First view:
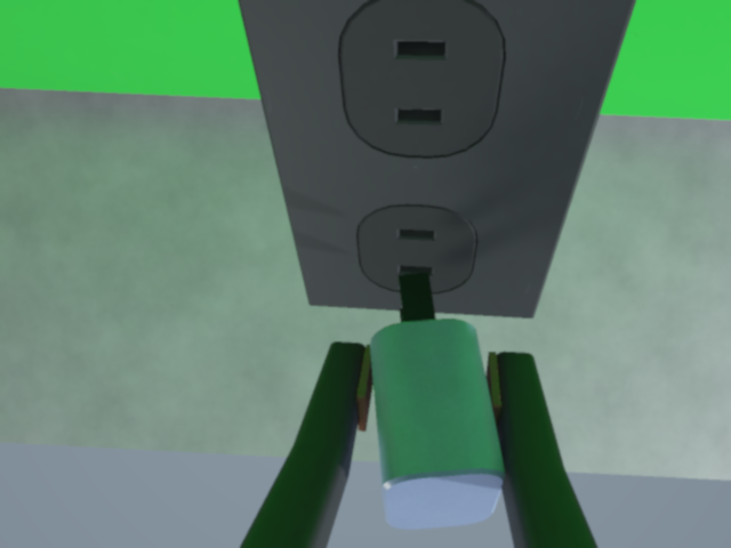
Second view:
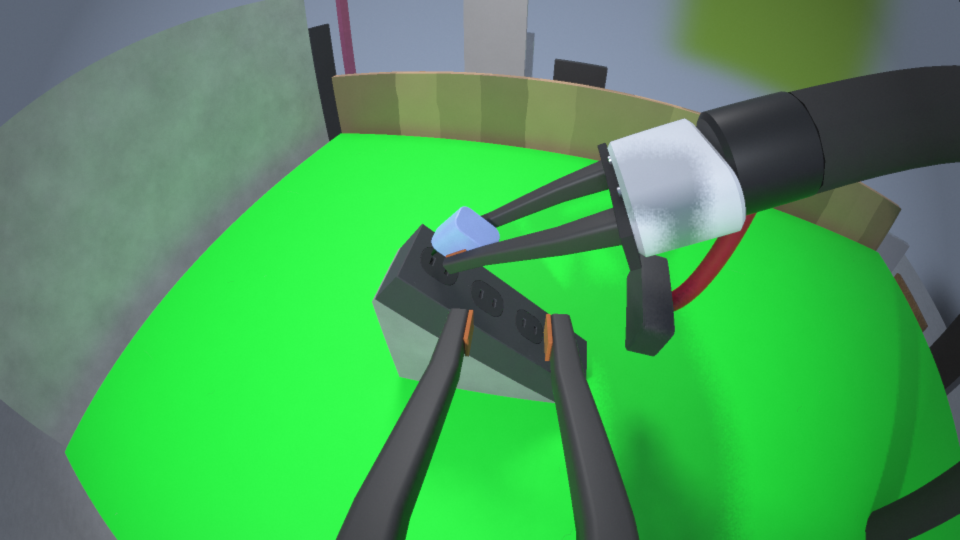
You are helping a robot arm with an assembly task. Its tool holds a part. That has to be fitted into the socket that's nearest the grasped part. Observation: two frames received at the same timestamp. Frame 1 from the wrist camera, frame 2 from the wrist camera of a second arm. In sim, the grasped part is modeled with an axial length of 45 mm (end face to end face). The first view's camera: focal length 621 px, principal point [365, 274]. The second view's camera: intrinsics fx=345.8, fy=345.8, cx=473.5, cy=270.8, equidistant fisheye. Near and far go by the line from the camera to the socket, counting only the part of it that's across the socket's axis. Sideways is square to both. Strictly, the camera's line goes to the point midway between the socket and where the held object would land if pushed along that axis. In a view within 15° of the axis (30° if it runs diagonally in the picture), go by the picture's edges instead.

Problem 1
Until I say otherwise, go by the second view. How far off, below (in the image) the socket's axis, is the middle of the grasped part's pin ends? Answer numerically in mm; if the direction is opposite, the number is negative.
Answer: -4.2

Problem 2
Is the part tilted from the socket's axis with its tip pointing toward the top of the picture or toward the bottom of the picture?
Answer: Up

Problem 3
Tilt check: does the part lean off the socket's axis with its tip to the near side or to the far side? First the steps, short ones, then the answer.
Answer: If it were straight, the part would be seen about 47° from end-on
It's seen about 39° from end-on
Its rear end leans 47 - 39 = 8° to the near side, so its tip points to the far side
Answer: Far side

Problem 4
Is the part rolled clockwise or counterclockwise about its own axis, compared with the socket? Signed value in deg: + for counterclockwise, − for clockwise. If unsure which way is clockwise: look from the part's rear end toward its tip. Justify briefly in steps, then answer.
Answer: Across its tip, its midline runs from [432, 251] to [448, 262]
Matched to the socket, that would run from [432, 251] to [448, 263]
So it's rolled about 1° counterclockwise
Answer: 1

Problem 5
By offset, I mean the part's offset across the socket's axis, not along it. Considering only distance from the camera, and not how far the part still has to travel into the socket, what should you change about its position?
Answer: Move it farther from the camera

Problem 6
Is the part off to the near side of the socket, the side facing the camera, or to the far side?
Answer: near
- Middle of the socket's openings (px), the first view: [416, 253]
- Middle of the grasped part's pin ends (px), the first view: [413, 291]
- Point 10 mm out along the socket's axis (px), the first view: [413, 292]
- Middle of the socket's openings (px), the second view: [439, 265]
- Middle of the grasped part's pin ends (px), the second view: [440, 257]
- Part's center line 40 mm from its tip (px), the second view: [474, 232]
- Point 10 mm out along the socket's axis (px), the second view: [447, 258]
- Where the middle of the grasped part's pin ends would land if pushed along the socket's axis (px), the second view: [434, 262]
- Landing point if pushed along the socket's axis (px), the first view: [415, 265]
